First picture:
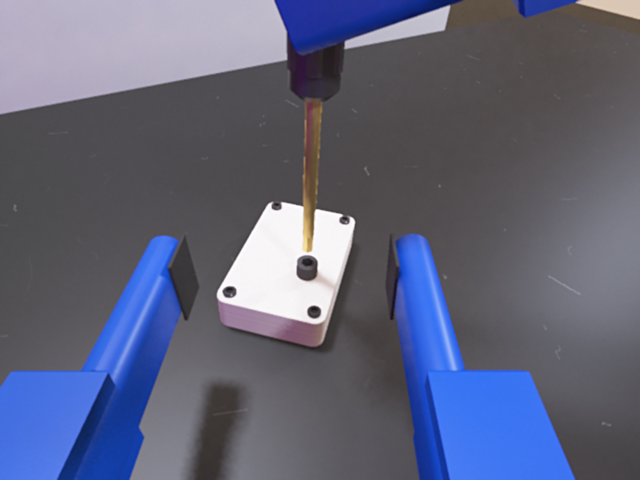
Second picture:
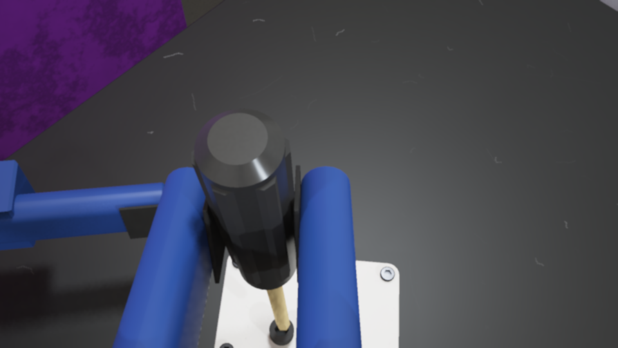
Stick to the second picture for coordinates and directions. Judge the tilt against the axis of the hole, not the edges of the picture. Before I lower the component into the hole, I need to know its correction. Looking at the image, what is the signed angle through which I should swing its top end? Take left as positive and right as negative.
-3°

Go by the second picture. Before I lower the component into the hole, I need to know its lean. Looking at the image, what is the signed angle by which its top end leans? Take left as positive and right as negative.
3°

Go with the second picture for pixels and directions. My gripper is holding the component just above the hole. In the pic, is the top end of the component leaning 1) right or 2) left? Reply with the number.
2

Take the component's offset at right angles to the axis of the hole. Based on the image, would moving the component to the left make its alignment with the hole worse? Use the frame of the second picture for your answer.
No

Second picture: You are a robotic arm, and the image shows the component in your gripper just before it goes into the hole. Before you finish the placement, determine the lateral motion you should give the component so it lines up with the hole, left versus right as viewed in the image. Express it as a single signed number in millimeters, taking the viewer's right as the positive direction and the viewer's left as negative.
-0.8 mm

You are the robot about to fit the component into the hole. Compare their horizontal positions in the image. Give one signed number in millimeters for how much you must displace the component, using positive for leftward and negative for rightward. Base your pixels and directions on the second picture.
+0.8 mm
